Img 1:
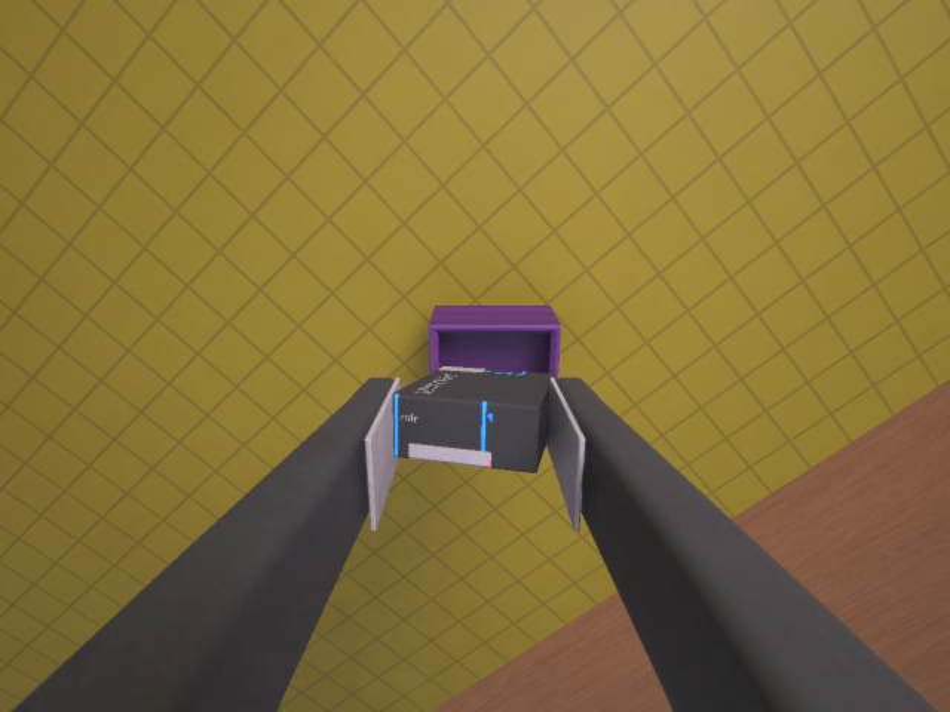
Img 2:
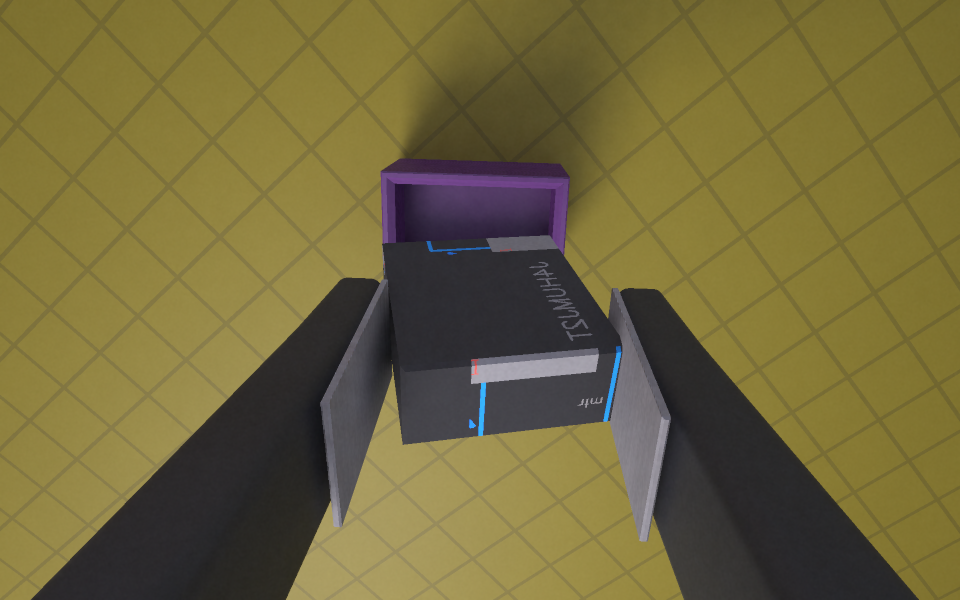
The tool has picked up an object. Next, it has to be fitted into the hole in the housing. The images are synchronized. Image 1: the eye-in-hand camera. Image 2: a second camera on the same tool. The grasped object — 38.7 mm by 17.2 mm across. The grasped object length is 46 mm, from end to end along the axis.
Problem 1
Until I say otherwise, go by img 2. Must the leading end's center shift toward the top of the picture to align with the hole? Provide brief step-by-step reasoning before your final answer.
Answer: Leading end at [466, 270], hole at [473, 230]
Gap along the axis ≈ 34.8 mm
Pushed straight in, it lands at [474, 236]
Its miss has a component of 6.7 px toward the bottom of the picture
Scale that way ≈ 3.39 px/mm
Offset = 6.7 / 3.39 = 2.0 mm
=> Yes
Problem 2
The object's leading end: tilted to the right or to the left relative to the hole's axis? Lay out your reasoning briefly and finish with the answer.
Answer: Leading end at [466, 270]
30 mm back along its center line: [494, 343]
If it were straight, that would be at [456, 316]
The difference has a component of 37.3 px to the right
At about 5.21 px/mm, that's 37.3 / 5.21 = 7.2 mm
Its back end leans asin(7.2 / 30) = 14° that way, so its leading end points to the left
=> Left
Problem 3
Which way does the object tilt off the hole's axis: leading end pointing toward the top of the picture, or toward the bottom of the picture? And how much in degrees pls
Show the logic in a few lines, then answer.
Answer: Leading end at [466, 270]
30 mm back along its center line: [494, 343]
If it were straight, that would be at [456, 316]
The difference has a component of 30.1 px toward the bottom of the picture
At about 4.84 px/mm, that's 30.1 / 4.84 = 6.2 mm
Its back end leans asin(6.2 / 30) = 12° that way, so its leading end points toward the top of the picture
=> 12 deg up
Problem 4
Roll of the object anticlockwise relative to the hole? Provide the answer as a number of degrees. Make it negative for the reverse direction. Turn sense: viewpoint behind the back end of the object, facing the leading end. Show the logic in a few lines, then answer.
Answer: Across its leading end, its midline runs from [386, 275] to [541, 266]
Matched to the hole, that would run from [386, 275] to [541, 266]
So it's rolled about 0°
=> 0
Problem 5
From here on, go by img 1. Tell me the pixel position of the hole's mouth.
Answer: [494, 363]
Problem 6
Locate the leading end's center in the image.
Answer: [497, 394]
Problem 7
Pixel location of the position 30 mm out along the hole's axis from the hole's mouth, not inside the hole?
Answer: [497, 393]
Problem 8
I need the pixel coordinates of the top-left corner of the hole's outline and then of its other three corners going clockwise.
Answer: [437, 334], [552, 334], [548, 390], [439, 390]
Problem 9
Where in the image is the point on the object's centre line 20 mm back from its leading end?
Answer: [484, 408]
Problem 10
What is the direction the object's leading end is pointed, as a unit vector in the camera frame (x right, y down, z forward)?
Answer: [0.24, -0.14, 0.96]
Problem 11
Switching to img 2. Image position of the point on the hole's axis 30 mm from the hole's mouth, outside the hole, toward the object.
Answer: [467, 257]
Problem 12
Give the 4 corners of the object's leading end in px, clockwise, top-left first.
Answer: [385, 244], [545, 237], [538, 294], [388, 304]
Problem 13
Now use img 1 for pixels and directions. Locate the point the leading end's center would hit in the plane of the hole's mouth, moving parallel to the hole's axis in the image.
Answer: [494, 358]
